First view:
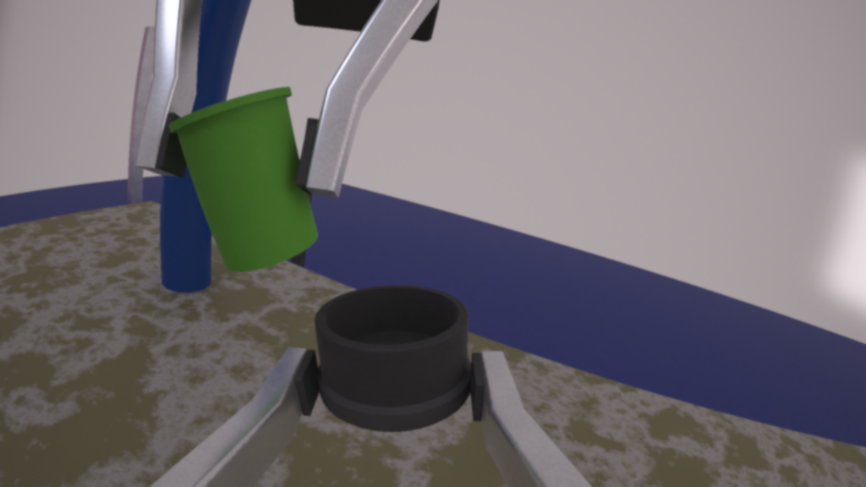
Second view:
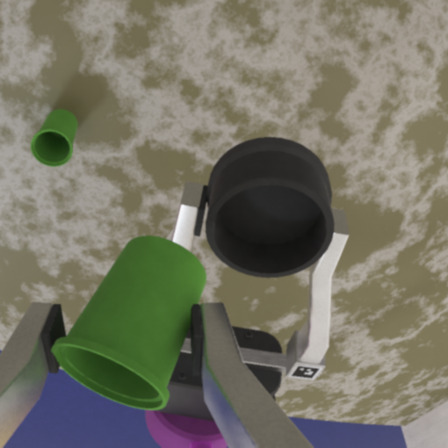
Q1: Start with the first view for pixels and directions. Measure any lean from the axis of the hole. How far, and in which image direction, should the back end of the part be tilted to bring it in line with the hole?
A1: 12° to the right
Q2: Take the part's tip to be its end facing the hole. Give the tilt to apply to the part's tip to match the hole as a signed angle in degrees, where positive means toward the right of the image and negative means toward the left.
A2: -12°
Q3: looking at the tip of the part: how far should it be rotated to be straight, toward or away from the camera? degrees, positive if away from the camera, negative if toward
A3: -4°
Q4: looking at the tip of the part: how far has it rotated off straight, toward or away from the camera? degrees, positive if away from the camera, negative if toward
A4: +4°
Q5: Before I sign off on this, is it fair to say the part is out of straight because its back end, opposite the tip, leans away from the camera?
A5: No
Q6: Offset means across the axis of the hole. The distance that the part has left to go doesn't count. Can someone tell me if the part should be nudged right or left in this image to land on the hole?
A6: It should be nudged right.
